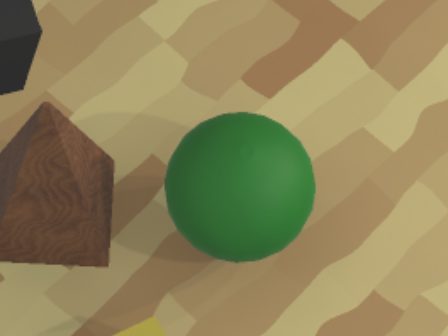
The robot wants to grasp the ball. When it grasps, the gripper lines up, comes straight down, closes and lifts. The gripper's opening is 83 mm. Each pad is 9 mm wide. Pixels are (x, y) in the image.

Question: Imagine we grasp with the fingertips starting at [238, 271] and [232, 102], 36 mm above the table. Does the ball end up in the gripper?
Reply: Yes
